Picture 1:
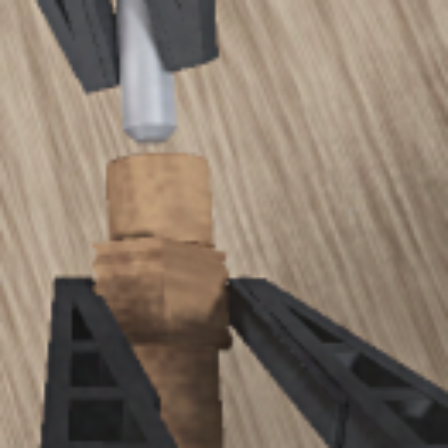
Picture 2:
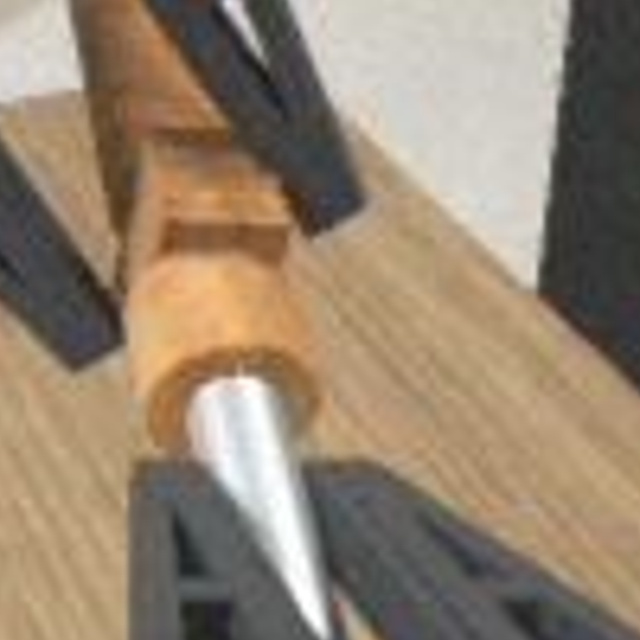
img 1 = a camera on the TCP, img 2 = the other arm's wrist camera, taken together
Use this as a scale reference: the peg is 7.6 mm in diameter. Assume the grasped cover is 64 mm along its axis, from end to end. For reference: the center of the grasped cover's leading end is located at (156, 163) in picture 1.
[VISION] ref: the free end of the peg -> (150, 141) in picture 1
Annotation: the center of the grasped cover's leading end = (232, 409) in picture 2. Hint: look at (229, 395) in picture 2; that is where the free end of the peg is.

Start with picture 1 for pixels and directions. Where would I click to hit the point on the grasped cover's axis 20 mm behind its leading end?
(163, 298)
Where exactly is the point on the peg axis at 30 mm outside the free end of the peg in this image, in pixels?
(164, 349)
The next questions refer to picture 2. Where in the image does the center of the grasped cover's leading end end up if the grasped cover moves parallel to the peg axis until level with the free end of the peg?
(237, 430)
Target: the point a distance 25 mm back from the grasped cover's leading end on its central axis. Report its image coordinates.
(186, 220)
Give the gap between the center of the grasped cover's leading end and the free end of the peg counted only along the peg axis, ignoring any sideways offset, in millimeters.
2
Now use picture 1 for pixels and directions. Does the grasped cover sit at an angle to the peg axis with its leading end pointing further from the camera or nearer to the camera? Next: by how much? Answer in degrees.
0°
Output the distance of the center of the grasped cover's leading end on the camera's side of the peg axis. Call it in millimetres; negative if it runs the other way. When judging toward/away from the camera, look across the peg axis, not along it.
-4
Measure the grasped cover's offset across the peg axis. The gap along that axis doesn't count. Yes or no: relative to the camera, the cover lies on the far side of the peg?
Yes
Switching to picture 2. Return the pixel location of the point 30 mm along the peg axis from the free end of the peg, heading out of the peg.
(171, 170)
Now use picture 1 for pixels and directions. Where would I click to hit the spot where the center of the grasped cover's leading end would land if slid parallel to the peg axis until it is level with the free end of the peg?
(155, 147)
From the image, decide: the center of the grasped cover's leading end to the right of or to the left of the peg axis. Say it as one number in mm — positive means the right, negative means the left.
1
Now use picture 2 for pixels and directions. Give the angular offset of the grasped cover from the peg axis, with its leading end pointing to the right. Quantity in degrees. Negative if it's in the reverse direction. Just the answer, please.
-1
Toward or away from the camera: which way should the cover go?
Toward the camera
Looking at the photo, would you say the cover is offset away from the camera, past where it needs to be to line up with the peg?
Yes
